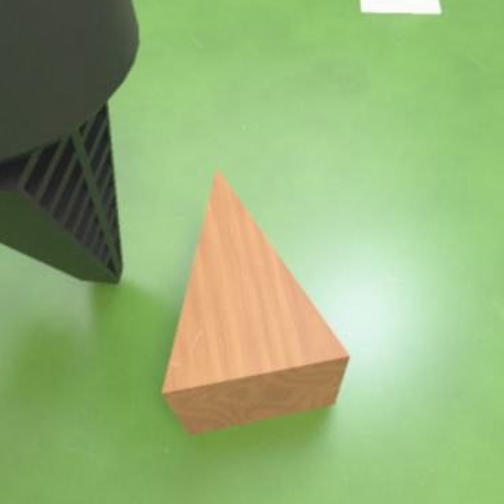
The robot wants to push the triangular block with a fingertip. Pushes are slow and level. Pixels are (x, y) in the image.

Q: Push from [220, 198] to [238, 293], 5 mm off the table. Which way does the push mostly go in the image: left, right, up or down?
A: down

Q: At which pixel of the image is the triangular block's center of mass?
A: [246, 327]

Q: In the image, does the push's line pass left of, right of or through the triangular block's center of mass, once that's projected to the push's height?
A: Through it

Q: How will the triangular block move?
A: It slides along with almost no turn.
